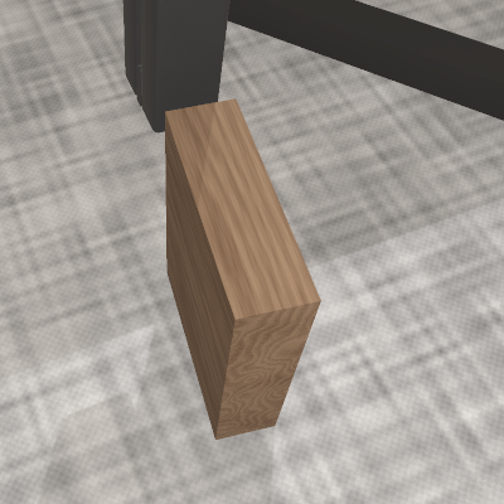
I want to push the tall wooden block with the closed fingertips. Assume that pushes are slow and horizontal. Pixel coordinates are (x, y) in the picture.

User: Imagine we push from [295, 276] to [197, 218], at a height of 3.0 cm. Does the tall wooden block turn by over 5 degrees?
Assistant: Yes.
